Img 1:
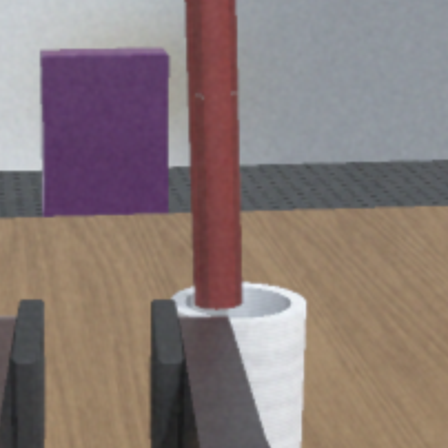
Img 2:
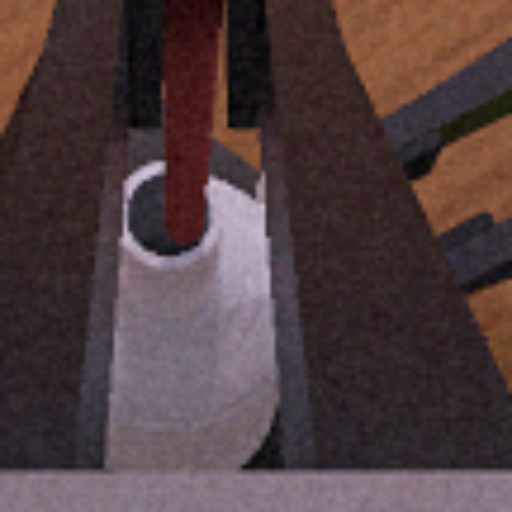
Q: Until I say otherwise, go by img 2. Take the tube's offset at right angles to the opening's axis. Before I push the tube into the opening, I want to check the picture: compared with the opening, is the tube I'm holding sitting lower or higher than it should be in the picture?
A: lower

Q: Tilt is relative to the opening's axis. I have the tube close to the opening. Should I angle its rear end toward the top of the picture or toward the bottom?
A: Top

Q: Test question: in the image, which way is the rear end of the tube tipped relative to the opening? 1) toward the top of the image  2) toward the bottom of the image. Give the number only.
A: 2

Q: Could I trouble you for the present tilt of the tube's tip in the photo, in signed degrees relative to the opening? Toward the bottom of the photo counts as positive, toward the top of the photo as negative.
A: -2°

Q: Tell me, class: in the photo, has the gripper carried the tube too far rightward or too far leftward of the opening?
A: It has carried it too far rightward.

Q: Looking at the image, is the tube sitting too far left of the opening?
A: No
